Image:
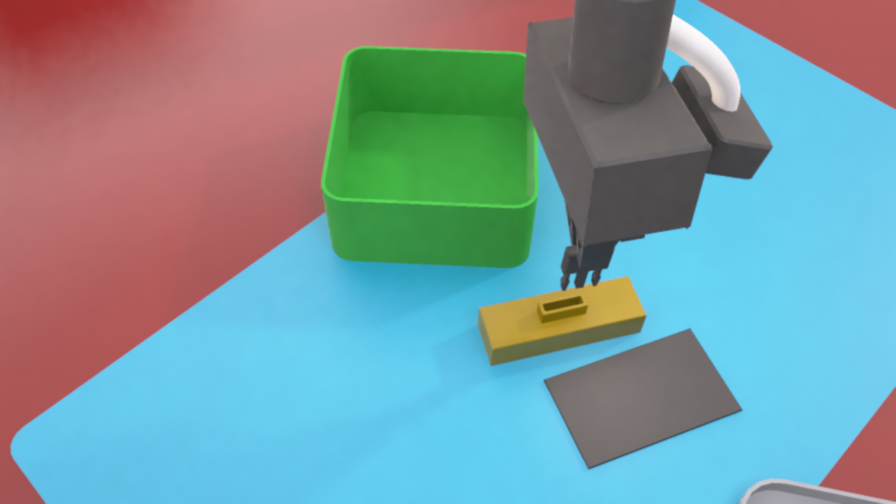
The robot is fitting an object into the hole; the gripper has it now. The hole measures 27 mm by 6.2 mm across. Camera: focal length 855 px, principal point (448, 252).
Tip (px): (578, 285)
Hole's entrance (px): (563, 303)
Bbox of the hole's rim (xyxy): [542, 295, 584, 311]
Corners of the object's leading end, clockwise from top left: (560, 284), (594, 279), (596, 286), (562, 291)
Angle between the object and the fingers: 7 degrees
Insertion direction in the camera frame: [-0.01, 0.59, 0.81]
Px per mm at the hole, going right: 1.5
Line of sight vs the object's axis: 35 degrees
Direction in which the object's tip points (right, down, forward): [-0.05, 0.57, 0.82]
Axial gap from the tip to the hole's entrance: 19.6 mm
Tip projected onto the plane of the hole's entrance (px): (574, 302)
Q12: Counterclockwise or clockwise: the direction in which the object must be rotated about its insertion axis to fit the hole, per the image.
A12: counterclockwise
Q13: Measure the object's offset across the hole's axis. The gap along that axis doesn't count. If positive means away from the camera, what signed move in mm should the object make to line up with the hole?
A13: -3.3 mm
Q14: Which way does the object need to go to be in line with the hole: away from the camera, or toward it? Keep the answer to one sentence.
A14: It needs to go toward the camera.
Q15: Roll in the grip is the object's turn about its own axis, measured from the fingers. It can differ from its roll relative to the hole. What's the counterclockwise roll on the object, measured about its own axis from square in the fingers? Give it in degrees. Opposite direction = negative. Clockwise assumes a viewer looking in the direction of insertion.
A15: 0
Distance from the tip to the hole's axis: 7.7 mm
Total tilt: 3 degrees
